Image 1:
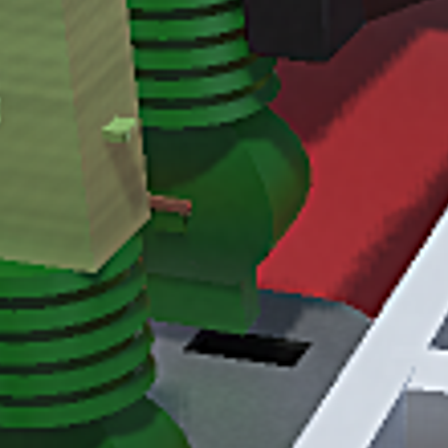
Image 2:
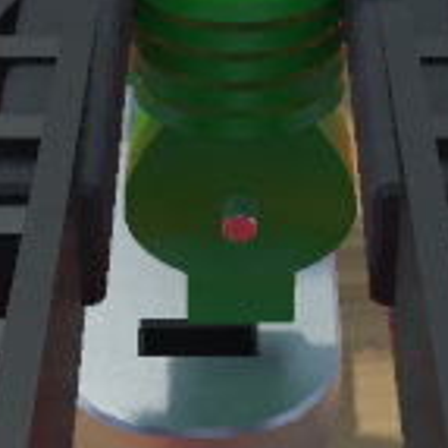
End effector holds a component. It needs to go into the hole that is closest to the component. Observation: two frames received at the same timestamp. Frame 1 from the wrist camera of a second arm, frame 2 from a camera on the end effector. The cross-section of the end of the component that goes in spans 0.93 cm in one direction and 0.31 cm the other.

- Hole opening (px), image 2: [198, 337]
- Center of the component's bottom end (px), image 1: [204, 318]
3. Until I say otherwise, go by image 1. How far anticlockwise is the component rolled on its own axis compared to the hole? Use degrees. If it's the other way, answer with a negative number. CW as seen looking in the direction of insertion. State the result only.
0
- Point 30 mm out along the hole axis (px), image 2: [194, 51]
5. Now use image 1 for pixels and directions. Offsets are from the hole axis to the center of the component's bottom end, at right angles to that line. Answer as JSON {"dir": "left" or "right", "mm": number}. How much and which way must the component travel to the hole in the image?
{"dir": "right", "mm": 3}
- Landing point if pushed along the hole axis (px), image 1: [207, 343]
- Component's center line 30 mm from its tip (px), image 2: [238, 12]
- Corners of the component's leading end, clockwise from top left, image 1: [166, 302], [257, 317], [244, 335], [151, 320]
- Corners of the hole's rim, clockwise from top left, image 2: [144, 323], [252, 322], [253, 351], [143, 351]
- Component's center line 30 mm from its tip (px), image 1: [168, 10]
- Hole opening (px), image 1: [247, 347]
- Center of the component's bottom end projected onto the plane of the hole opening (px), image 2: [241, 333]
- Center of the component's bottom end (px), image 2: [241, 311]
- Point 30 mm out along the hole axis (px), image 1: [219, 35]
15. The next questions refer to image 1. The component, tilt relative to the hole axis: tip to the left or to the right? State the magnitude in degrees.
Right, 1°
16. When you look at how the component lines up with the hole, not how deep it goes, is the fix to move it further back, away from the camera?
No
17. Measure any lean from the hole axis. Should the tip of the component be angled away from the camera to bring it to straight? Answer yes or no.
no
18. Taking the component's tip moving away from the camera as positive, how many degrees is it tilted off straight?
2°
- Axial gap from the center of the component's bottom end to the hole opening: 3 mm
